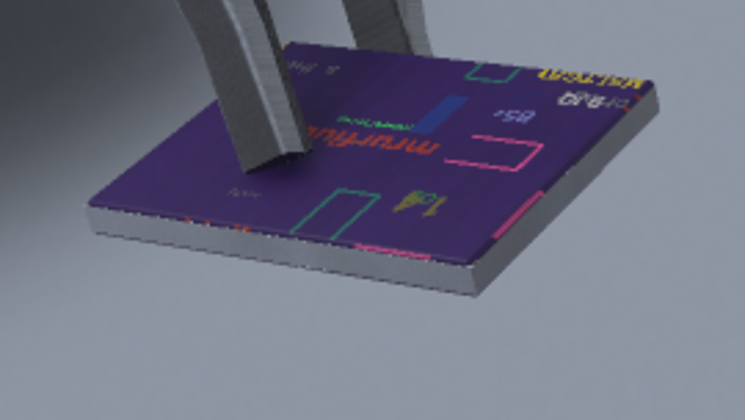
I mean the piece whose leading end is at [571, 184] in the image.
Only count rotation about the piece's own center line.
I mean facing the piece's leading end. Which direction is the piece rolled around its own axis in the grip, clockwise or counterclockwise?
Counterclockwise

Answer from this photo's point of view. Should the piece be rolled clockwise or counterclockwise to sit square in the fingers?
Clockwise

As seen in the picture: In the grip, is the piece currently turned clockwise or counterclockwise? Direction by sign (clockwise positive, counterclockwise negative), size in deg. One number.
-29
